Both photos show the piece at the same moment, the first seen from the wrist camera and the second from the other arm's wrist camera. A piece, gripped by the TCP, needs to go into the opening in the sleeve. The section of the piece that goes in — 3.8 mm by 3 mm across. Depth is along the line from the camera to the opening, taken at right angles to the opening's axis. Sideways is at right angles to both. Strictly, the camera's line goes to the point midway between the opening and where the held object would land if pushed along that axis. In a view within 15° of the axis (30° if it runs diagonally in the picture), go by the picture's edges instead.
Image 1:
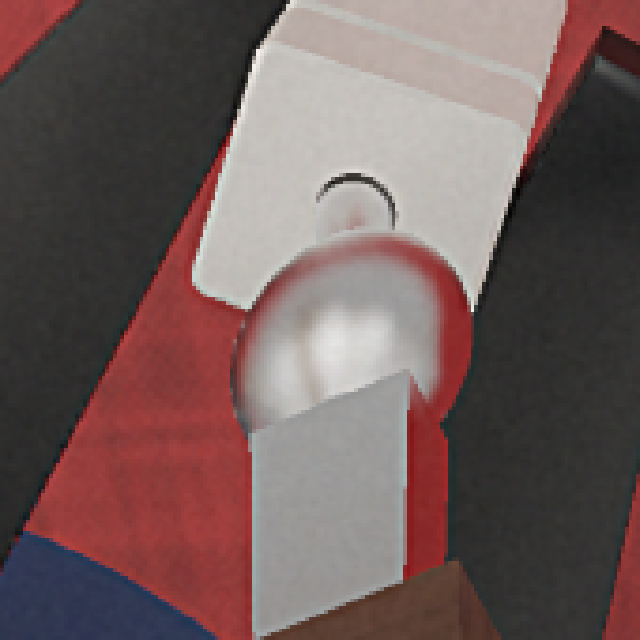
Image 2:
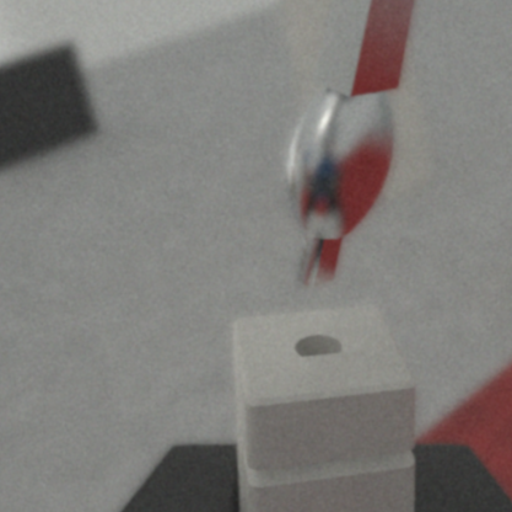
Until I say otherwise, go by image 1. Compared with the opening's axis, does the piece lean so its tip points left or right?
left
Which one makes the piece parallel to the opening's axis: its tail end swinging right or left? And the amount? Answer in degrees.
left, 11°
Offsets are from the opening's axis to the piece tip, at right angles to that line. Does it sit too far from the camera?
No.
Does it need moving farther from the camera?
Yes.
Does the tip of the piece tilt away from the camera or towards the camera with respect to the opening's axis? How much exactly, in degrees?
towards, 3°
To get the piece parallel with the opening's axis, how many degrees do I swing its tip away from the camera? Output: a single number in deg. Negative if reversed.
3
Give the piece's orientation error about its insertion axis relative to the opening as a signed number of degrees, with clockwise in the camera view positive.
-41°
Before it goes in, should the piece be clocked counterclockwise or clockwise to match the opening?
clockwise
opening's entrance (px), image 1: (355, 212)
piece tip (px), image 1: (352, 214)
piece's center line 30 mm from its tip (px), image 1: (348, 606)
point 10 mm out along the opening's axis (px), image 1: (320, 292)
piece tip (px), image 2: (315, 279)
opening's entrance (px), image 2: (318, 347)
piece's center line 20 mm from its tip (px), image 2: (359, 74)
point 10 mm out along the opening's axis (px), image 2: (317, 245)
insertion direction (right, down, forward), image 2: [0.01, 0.97, 0.24]
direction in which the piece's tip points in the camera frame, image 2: [-0.19, 0.94, 0.27]
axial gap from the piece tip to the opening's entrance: 5.5 mm
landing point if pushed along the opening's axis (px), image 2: (315, 333)
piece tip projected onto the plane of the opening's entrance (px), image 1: (371, 173)
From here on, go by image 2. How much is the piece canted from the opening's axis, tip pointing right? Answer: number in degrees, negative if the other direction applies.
-12
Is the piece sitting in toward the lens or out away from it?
out
